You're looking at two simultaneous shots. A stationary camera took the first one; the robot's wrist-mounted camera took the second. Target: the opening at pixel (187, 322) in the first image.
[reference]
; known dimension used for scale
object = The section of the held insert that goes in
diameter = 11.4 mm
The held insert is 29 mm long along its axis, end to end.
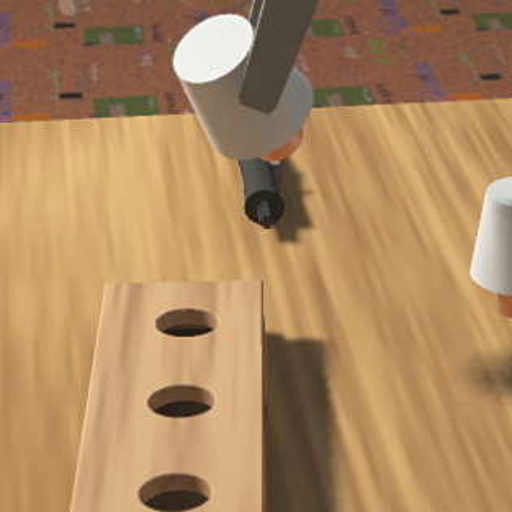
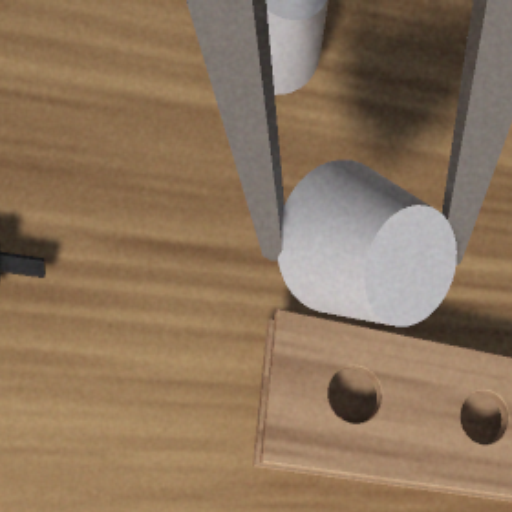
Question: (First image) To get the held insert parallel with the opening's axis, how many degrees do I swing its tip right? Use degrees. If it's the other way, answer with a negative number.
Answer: -26
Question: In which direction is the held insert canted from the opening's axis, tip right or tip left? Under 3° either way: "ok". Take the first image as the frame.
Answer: right
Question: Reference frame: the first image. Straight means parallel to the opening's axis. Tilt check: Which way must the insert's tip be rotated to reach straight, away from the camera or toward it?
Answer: The tip must be rotated 23° toward the camera.
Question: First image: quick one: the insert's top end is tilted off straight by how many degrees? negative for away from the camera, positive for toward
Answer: +23°
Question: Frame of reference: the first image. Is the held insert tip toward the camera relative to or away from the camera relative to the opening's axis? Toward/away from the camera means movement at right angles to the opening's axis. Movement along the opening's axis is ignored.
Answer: away
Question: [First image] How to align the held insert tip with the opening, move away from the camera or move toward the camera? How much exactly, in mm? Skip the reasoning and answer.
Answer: toward, 19.8 mm
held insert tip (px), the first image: (280, 141)
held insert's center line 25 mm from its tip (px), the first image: (223, 62)
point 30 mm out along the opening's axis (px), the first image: (177, 189)
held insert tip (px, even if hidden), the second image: (311, 229)
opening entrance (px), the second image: (355, 394)
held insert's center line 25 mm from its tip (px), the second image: (395, 261)
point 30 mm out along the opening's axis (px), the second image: (403, 368)
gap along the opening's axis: 31.7 mm
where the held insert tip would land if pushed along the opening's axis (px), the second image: (275, 283)
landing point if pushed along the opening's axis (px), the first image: (286, 276)
